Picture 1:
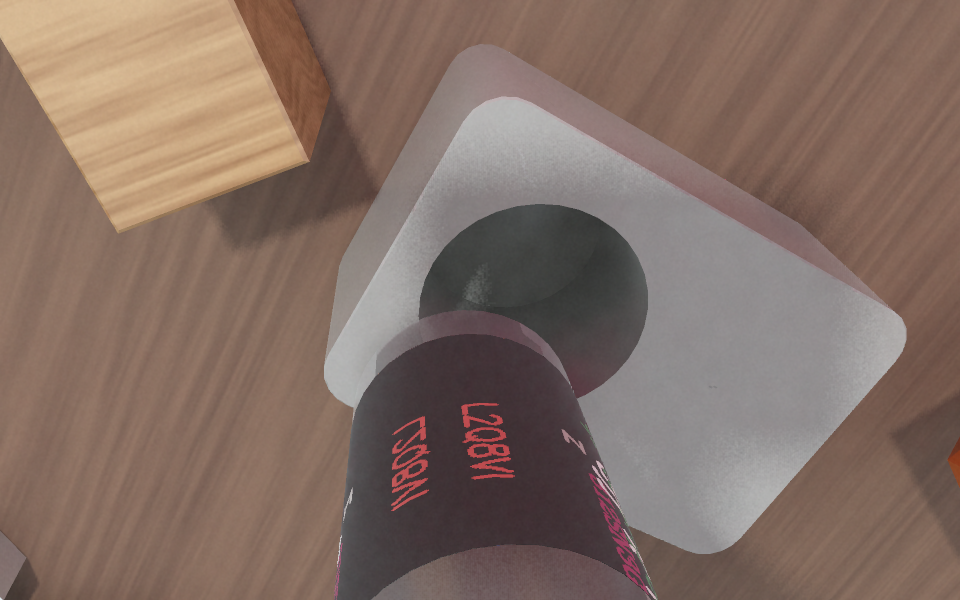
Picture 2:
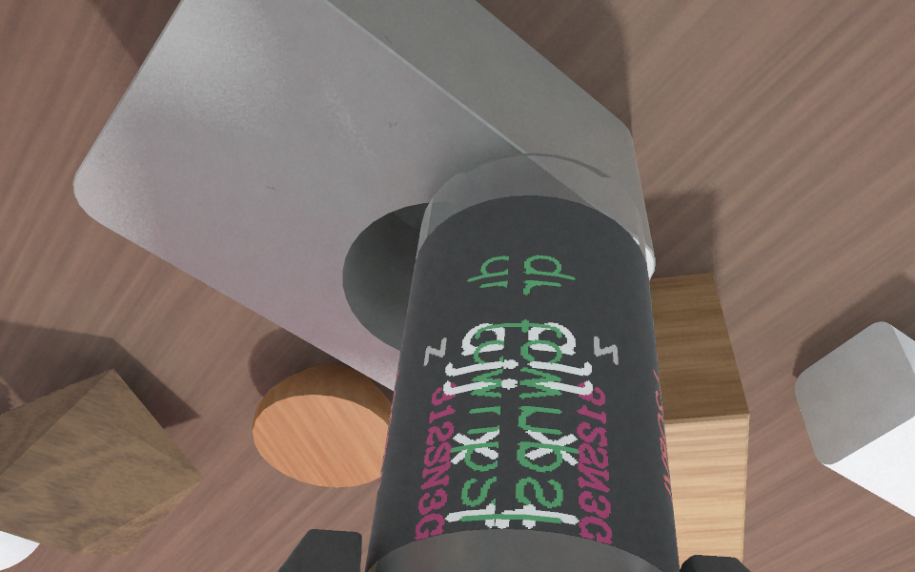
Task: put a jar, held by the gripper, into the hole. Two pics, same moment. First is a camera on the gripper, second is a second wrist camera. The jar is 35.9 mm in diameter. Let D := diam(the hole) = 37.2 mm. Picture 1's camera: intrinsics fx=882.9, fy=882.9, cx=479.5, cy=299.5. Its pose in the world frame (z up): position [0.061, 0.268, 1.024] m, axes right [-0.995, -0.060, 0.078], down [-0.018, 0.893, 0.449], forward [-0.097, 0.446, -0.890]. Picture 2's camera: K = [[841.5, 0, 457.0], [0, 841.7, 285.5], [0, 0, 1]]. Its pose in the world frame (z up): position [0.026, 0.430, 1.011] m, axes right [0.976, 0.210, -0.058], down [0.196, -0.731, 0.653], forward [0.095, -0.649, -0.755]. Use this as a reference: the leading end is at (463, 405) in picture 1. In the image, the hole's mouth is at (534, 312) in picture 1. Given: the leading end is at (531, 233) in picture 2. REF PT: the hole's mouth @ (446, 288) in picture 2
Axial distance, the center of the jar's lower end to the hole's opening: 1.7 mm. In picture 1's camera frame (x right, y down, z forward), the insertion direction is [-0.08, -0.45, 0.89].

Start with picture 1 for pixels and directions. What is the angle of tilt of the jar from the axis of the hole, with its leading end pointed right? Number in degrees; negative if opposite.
-1
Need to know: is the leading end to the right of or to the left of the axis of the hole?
left
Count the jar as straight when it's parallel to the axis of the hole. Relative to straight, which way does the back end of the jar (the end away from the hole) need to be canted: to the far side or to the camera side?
Far side
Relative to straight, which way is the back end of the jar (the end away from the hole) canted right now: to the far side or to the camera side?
Camera side
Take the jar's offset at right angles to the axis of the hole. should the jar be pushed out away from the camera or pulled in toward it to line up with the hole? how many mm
pulled in toward the camera, 13.9 mm
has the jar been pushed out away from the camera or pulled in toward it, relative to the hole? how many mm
pushed out away from the camera, 13.9 mm
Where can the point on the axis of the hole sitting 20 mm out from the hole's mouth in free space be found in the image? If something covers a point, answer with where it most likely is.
(553, 378)
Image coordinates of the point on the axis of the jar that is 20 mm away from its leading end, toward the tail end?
(472, 470)
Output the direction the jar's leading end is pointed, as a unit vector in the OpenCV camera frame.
[-0.09, -0.36, 0.93]
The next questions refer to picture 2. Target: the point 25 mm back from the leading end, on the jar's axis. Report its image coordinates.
(527, 352)
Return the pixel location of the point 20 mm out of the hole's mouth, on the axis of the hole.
(438, 370)
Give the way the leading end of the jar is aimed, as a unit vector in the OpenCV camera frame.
[0.08, -0.72, 0.69]
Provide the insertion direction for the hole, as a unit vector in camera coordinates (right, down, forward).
[0.06, -0.65, 0.75]
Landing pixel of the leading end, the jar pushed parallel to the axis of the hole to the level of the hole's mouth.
(531, 227)
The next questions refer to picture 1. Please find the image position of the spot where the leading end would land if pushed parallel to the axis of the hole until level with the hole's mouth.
(462, 399)
